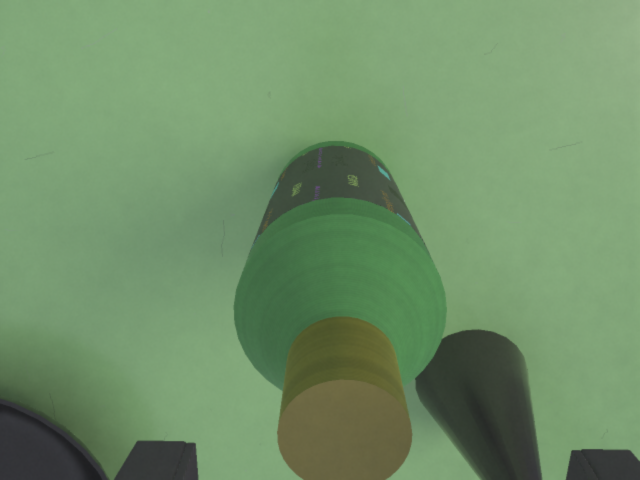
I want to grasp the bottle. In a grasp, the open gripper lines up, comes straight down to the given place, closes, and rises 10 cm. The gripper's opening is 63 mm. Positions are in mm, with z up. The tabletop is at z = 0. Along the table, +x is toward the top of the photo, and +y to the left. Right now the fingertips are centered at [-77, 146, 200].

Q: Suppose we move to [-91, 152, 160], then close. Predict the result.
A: It's held firmly, and lifts cleanly.

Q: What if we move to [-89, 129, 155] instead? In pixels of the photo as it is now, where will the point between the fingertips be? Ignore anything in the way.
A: [430, 384]

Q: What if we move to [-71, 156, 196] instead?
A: [320, 433]
